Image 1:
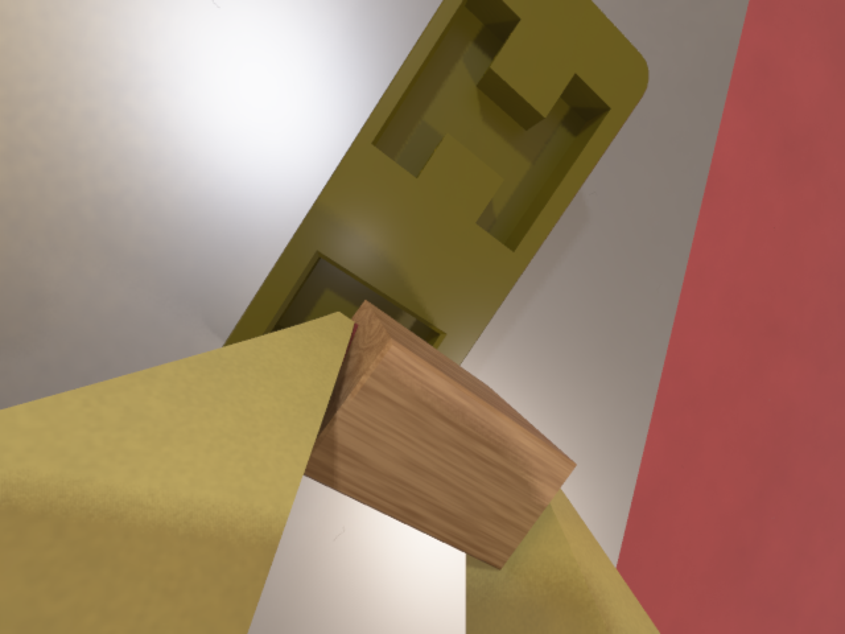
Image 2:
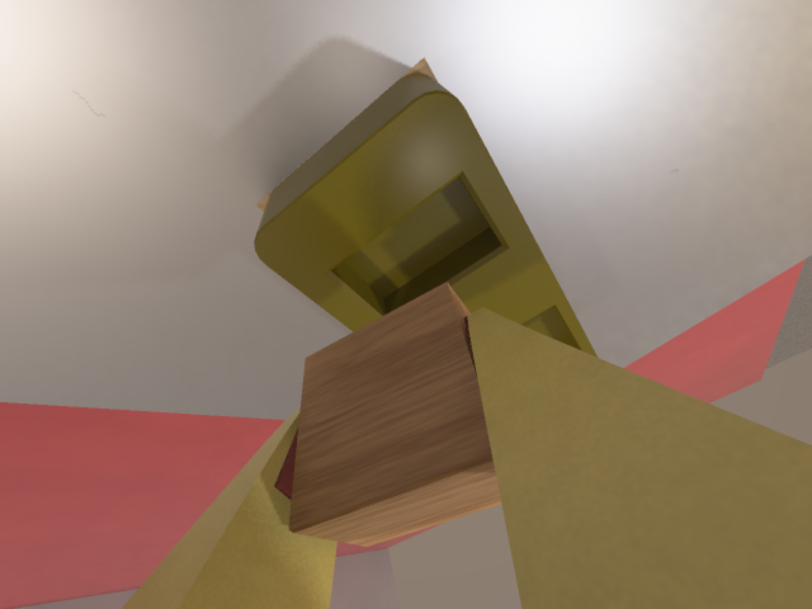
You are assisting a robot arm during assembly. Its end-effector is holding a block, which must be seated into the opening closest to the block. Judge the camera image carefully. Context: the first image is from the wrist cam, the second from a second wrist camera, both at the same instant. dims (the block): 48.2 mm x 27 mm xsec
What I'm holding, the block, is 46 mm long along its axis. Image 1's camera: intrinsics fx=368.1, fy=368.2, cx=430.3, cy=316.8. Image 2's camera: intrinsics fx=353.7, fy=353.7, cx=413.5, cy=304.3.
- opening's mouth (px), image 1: [359, 334]
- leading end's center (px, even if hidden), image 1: [404, 381]
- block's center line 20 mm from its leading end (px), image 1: [419, 409]
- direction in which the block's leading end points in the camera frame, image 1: [-0.26, -0.19, 0.95]
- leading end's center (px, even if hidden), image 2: [397, 343]
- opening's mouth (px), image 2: [419, 260]
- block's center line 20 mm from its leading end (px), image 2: [405, 402]
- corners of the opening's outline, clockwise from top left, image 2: [330, 273], [460, 178], [503, 247], [387, 322]
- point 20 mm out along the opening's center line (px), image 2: [430, 295]
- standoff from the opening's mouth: 30.0 mm
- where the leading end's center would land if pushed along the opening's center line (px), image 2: [386, 284]
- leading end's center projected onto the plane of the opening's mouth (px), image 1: [394, 353]
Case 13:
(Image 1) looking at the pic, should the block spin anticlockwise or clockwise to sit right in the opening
anticlockwise
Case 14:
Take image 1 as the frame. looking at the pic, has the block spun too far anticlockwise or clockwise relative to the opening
clockwise
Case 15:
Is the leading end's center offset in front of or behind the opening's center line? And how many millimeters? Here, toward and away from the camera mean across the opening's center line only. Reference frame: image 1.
9.9 mm behind
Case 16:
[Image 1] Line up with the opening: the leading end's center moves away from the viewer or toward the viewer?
toward
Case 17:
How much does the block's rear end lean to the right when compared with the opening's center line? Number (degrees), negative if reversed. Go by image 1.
4
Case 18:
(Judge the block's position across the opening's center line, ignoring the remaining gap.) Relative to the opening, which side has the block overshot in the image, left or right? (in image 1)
Right
